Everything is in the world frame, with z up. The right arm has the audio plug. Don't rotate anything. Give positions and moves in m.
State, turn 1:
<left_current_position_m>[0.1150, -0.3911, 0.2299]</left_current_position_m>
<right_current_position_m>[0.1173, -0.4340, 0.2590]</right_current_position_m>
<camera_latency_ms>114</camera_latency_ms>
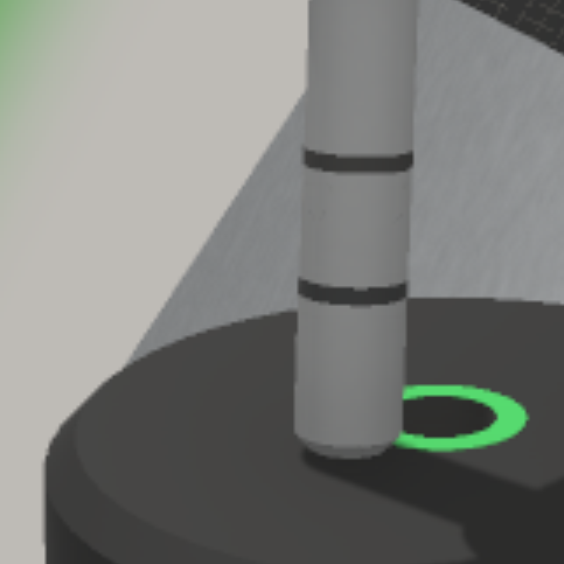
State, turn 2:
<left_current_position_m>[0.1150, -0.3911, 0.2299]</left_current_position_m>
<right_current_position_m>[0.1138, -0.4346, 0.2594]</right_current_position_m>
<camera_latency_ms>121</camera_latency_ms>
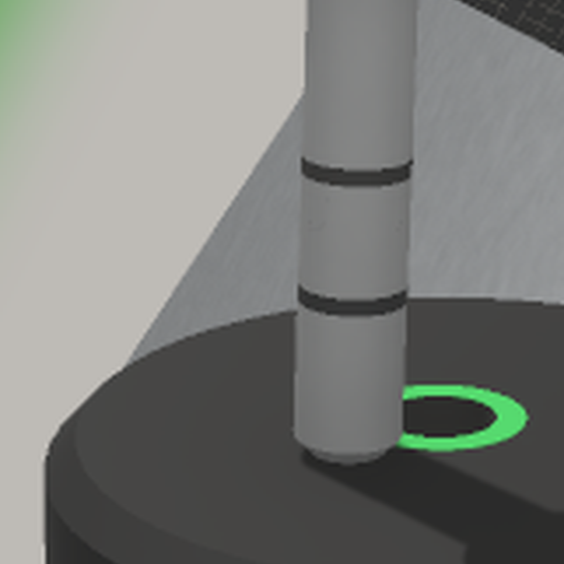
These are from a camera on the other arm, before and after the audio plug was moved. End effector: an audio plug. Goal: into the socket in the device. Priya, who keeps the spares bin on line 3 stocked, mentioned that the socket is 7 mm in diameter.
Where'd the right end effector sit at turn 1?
[0.1173, -0.4340, 0.2590]
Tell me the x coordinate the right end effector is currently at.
0.1138 m
